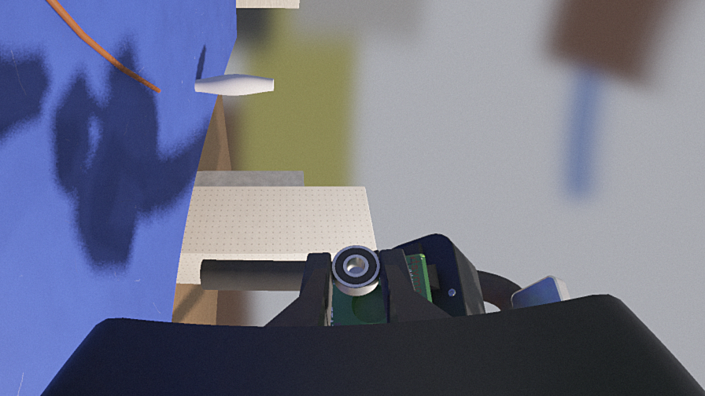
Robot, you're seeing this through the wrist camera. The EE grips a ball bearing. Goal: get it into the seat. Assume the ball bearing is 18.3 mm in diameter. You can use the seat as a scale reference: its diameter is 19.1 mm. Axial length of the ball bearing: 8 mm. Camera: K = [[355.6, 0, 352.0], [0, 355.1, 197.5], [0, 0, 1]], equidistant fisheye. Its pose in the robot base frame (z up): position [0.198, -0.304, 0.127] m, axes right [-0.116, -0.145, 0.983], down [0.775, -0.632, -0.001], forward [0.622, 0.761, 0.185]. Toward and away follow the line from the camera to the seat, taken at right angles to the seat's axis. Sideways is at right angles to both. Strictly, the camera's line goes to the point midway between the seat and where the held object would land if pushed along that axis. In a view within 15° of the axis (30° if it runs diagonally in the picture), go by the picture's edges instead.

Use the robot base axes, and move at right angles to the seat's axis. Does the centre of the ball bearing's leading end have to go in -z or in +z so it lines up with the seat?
+z

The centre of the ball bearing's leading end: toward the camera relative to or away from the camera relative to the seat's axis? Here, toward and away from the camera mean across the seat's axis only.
Away

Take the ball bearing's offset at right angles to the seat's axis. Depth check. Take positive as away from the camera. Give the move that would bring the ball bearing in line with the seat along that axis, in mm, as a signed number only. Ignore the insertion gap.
-3.4

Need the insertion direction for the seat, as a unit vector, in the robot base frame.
[0.91, 0.25, 0.33]

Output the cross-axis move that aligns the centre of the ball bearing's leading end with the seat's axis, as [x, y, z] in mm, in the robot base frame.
[0.3, -3.1, 1.4]

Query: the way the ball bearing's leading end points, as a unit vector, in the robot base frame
[0.96, 0.20, 0.18]
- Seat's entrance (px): (371, 303)
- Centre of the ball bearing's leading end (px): (356, 274)
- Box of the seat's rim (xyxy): [351, 284, 392, 323]
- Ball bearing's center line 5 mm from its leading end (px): (356, 268)
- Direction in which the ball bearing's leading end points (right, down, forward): [0.03, 0.62, 0.78]
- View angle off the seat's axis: 19°
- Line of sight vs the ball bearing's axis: 26°
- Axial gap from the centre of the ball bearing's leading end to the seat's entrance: 30.2 mm
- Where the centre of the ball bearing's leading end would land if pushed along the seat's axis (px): (367, 297)
